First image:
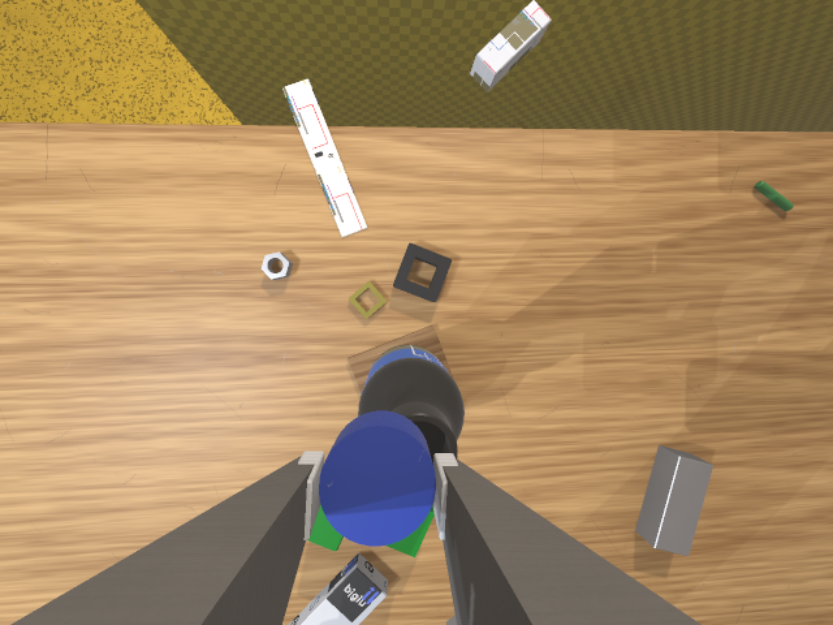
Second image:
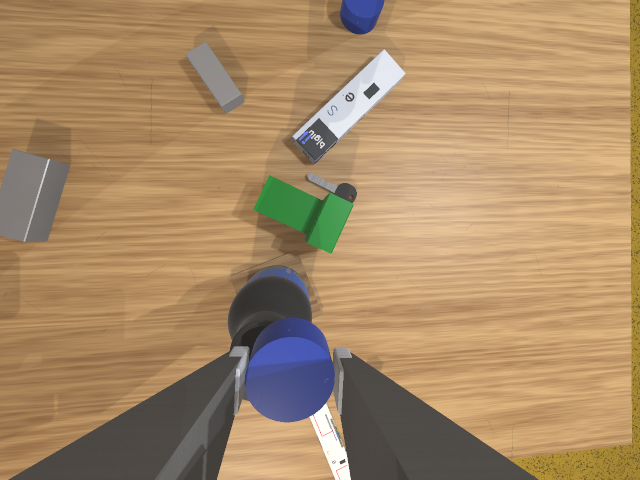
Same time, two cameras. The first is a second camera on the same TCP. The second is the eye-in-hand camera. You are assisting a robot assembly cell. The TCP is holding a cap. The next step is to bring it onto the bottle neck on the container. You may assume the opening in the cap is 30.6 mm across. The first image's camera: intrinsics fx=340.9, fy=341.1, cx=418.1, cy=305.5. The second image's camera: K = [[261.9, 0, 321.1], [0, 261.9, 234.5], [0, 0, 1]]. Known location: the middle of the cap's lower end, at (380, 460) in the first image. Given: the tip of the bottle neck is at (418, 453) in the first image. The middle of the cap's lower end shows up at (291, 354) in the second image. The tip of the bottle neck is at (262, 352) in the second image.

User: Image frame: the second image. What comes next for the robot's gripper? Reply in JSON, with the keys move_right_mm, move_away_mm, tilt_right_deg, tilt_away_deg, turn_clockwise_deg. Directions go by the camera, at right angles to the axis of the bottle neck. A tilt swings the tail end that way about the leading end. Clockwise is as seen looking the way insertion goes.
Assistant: {"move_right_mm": -13.4, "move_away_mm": 2.1, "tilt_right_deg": -1, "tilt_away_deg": -4, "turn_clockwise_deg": 0}
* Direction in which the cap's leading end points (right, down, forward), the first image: [-0.07, 0.06, 1.00]
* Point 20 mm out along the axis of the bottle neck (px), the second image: (256, 375)
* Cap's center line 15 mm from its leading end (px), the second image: (290, 374)
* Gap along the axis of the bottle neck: 4 mm
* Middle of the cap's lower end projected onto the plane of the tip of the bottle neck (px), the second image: (291, 350)
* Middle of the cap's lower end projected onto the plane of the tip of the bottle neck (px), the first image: (381, 455)
